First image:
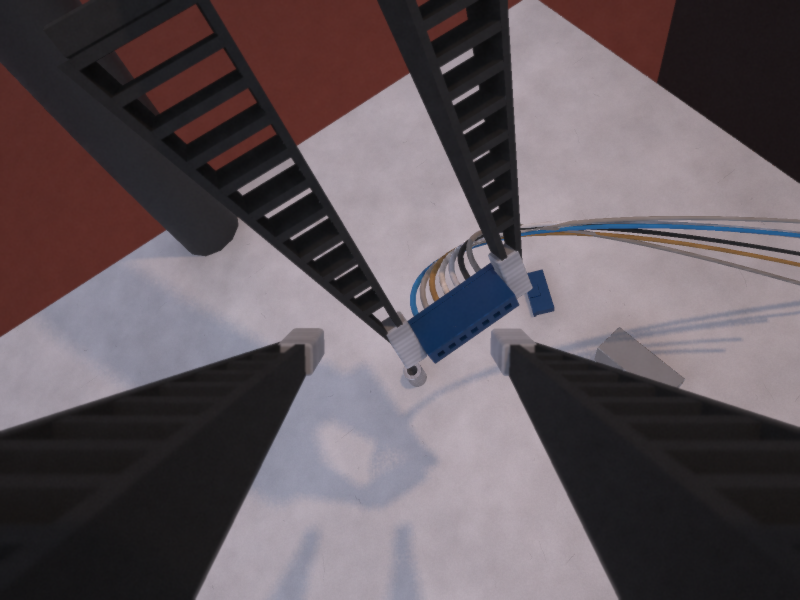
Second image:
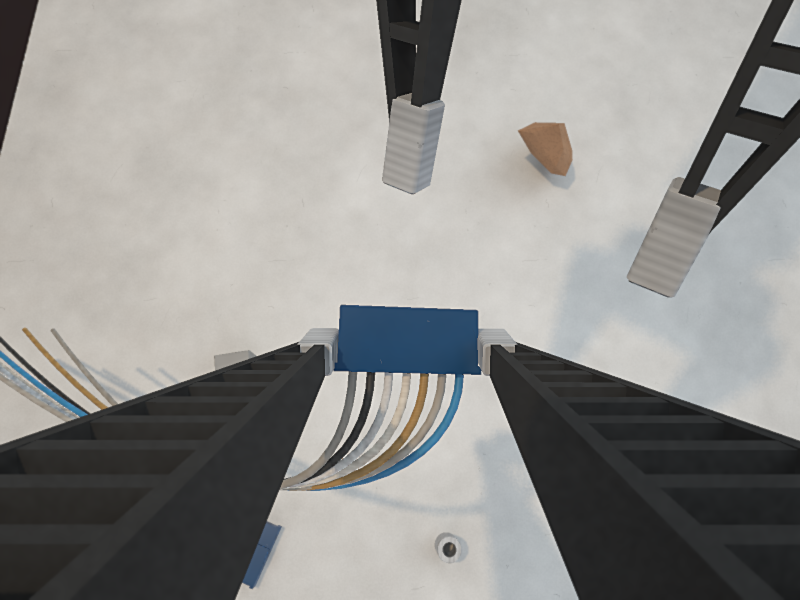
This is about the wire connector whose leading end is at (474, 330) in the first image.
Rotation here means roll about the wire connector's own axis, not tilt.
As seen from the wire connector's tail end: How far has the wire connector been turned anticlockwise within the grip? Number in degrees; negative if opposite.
-6

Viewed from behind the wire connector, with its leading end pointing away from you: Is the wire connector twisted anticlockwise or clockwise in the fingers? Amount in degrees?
clockwise, 6 degrees

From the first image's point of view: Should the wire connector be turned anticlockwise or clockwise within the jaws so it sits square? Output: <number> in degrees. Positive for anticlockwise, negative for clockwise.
-6
